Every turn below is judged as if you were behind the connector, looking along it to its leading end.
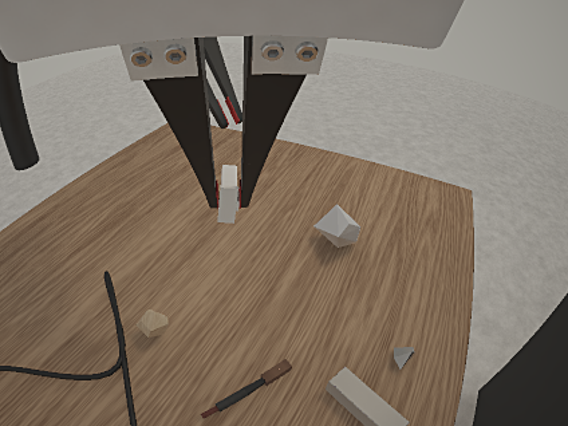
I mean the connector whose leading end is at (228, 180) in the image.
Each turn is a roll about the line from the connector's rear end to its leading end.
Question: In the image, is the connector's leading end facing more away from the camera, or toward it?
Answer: Away
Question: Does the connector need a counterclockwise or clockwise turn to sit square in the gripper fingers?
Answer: Counterclockwise
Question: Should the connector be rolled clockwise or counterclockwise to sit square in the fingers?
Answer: Counterclockwise
